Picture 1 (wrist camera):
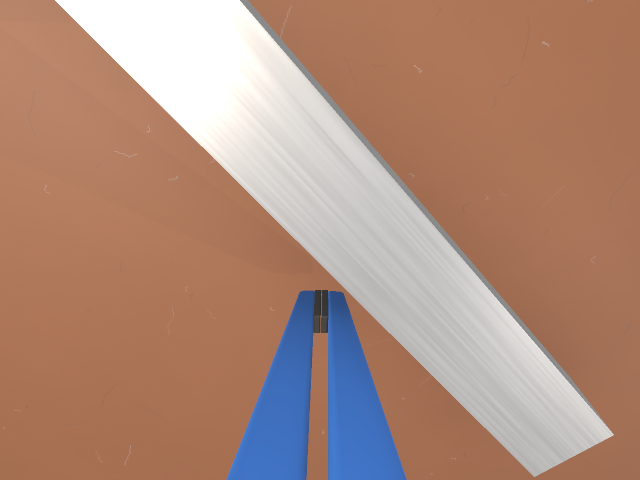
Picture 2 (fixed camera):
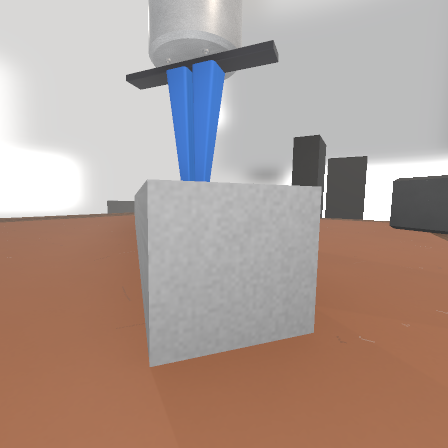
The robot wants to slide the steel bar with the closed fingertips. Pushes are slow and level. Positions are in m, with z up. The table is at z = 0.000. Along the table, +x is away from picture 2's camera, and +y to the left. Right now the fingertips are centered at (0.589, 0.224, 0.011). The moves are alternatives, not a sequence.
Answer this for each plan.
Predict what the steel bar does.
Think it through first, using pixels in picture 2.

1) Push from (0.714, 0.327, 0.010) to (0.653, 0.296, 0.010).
Center of mass: (161, 216)
Path: (131, 211) to (138, 214)
The line of the push goes through the center of mass.
That leaves almost no lever to turn it.
Answer: It slides along with almost no turn.

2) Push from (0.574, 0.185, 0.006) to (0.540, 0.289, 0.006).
Center of mass: (161, 216)
Path: (239, 227) to (91, 229)
Looking along the push, its line passes 0.007 m right of the center of mass.
Pushing on the right turns it counterclockwise.
Answer: It slides, and turns counterclockwise by about 25° (seen from above).
